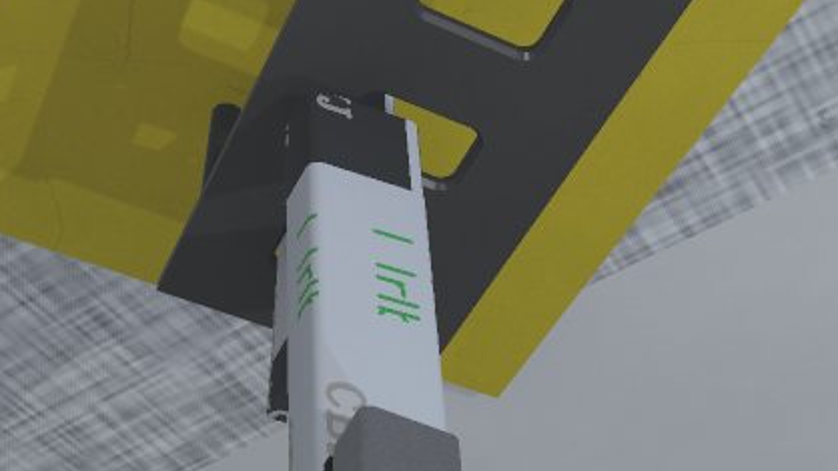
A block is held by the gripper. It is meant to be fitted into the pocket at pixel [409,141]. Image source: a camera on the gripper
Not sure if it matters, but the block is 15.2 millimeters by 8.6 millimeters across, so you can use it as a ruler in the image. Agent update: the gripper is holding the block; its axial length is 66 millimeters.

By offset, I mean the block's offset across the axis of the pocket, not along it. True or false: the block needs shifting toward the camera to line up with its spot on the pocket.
False

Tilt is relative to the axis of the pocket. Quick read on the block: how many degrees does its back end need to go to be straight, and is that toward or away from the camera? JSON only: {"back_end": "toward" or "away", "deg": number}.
{"back_end": "toward", "deg": 6}

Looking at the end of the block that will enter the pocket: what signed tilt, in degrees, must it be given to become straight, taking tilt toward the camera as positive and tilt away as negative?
-6°

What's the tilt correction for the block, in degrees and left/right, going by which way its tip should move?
3° right

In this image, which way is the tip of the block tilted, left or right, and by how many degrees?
Left, 3 degrees

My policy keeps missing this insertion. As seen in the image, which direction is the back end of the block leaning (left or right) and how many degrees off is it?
Right, 3 degrees

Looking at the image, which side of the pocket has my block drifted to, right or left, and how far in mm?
Left, 7 mm

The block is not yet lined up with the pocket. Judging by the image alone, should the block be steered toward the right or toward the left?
Toward the right
